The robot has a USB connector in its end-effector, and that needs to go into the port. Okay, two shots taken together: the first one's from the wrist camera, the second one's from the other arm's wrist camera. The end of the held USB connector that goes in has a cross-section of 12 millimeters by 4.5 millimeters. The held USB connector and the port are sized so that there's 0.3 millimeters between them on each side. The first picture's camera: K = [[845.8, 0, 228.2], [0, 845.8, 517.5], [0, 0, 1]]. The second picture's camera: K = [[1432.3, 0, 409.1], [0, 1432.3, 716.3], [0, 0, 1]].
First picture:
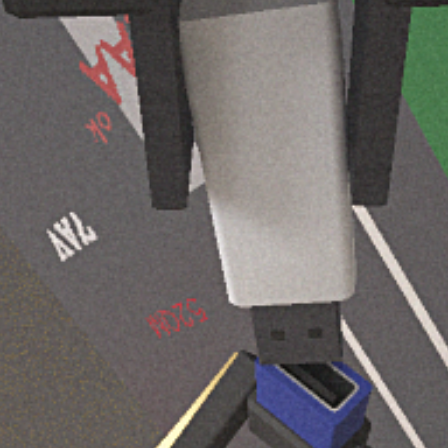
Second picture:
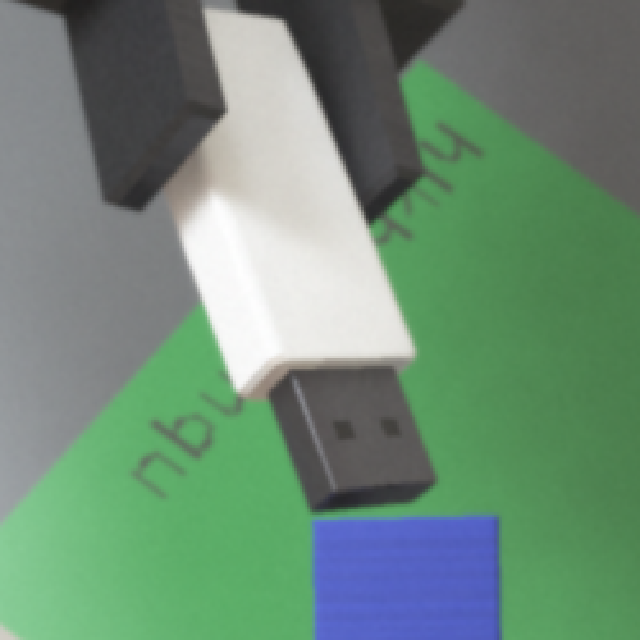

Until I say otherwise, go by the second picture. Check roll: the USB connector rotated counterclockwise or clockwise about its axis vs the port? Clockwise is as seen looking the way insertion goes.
Counterclockwise
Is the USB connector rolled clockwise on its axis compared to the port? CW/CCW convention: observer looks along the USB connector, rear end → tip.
No
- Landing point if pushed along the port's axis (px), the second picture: (376, 525)
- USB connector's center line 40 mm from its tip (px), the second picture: (230, 112)
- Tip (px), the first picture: (301, 354)
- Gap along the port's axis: 0.2 cm
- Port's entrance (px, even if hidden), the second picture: (405, 524)
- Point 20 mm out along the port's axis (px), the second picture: (401, 299)
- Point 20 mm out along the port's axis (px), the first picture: (322, 298)
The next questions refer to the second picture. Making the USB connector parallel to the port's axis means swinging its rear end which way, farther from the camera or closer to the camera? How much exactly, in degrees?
Closer, 10°
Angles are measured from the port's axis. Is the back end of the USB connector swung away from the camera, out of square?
Yes
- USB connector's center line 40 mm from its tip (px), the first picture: (265, 78)
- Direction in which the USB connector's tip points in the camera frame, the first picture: [0.17, 0.61, 0.78]
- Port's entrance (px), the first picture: (313, 373)
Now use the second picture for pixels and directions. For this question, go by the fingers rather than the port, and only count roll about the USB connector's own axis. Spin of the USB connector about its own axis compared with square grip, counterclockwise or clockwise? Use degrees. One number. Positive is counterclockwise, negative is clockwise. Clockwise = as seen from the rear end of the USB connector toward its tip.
-5
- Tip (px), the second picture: (376, 498)
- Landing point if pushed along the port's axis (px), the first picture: (300, 362)
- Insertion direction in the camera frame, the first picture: [0.04, 0.31, 0.95]
